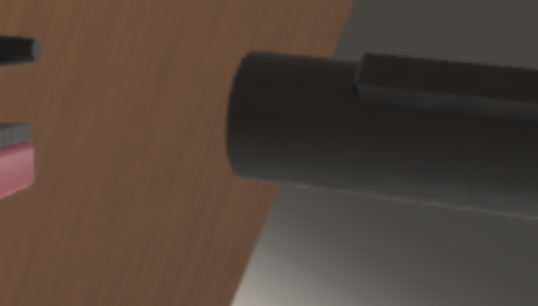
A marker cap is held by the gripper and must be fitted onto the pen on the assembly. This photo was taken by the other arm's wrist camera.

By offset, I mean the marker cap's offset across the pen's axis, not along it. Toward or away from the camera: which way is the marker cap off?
Away from the camera

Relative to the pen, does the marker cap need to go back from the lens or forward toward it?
Forward toward the lens, 2.3 mm.

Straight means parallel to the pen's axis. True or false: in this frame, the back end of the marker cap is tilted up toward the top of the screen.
False

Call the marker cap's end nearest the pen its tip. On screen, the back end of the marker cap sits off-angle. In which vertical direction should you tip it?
Up

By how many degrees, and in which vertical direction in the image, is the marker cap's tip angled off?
6° up

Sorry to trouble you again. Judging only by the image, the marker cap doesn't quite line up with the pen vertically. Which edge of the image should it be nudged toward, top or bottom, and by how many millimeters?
Top, 5.8 mm

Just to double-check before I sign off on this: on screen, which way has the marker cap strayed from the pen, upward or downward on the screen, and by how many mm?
Downward, 5.8 mm

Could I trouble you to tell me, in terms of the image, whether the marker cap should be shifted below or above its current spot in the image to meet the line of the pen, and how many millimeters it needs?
Above, 5.8 mm

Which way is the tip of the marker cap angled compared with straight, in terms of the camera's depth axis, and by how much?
Away from the camera, 4°
